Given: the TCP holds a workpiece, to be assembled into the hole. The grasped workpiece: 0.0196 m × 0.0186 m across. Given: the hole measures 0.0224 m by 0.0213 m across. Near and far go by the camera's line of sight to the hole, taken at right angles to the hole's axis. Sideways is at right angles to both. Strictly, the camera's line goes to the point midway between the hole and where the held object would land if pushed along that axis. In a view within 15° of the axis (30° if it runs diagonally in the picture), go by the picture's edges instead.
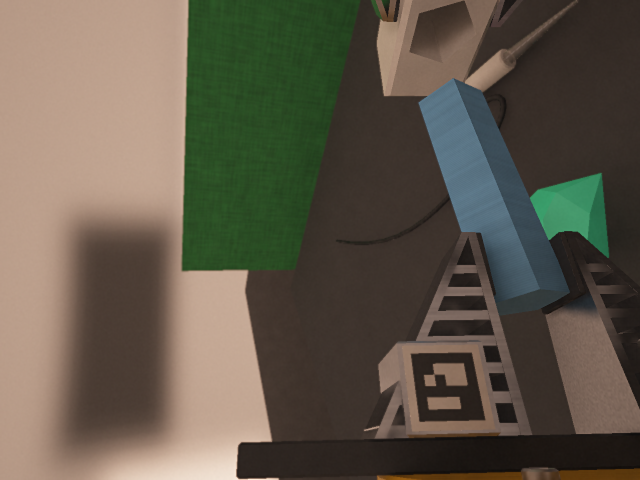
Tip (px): (448, 104)
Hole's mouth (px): (442, 33)
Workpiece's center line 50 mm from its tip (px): (500, 240)
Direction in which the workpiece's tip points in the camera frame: [-0.12, -0.88, 0.47]
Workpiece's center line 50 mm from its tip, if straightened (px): (482, 242)
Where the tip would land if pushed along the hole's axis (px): (435, 52)
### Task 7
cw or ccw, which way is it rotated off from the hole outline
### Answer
ccw
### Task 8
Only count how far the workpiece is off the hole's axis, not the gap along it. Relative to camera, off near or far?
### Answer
Far
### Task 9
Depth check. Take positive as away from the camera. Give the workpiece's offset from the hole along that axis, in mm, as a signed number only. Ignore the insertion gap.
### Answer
+6.0
